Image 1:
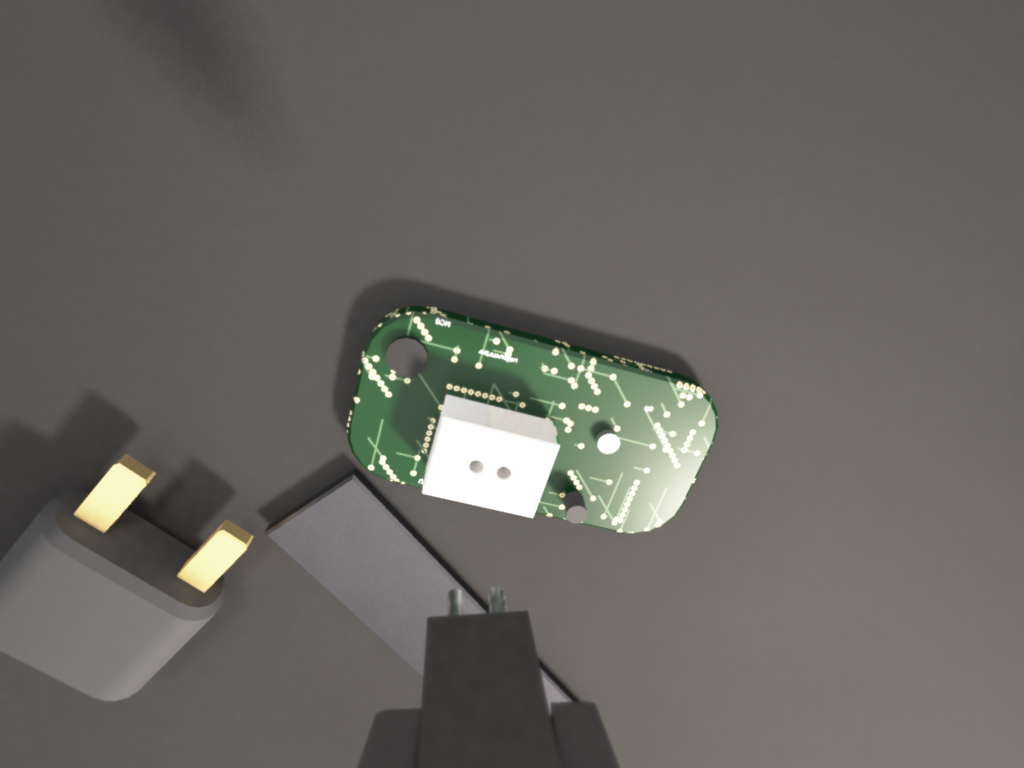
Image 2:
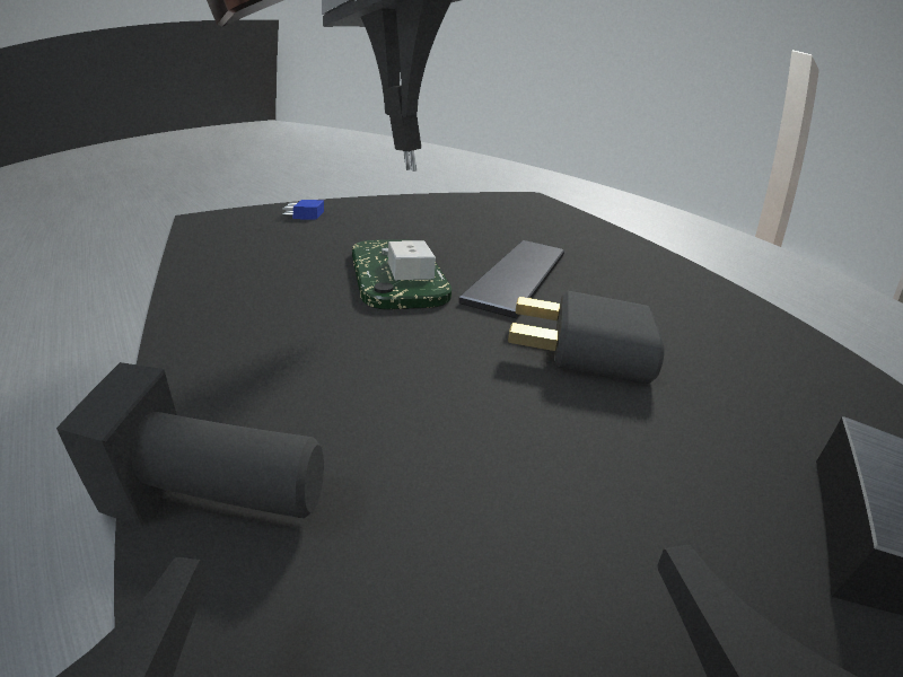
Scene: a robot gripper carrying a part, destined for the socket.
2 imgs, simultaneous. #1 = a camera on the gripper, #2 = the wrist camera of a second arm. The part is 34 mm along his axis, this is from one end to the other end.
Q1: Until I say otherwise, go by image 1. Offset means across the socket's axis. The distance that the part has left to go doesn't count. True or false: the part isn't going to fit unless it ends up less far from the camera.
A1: False
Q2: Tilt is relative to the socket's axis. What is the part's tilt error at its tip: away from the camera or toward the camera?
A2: The tip is off by 11.7° away from the camera.
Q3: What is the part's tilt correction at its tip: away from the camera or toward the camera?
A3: The tip needs 11.7° toward the camera.
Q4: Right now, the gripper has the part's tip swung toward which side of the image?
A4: Left
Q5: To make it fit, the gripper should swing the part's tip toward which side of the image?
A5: Right
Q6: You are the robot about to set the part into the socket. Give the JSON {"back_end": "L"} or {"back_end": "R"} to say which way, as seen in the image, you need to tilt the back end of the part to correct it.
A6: {"back_end": "L"}
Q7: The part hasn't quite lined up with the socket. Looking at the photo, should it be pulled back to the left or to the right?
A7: It should be pulled back to the right.
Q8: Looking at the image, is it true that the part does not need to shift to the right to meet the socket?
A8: No
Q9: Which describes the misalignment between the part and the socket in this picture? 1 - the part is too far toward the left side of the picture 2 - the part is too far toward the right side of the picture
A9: 1
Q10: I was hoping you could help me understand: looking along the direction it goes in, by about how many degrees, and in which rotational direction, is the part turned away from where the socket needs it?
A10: 16.2° counterclockwise
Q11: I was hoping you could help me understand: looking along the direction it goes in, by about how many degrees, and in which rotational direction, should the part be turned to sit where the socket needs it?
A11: 16.2° clockwise
